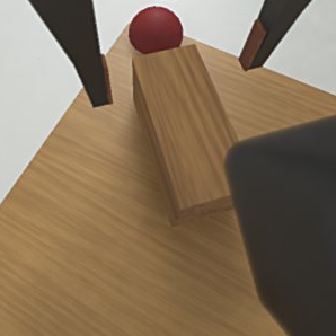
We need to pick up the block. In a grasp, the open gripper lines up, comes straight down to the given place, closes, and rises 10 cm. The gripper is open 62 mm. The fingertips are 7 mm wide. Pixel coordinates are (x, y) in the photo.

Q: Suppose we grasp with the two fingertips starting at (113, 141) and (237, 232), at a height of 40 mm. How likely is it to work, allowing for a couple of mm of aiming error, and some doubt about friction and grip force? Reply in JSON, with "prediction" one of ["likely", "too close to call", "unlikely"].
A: {"prediction": "unlikely"}
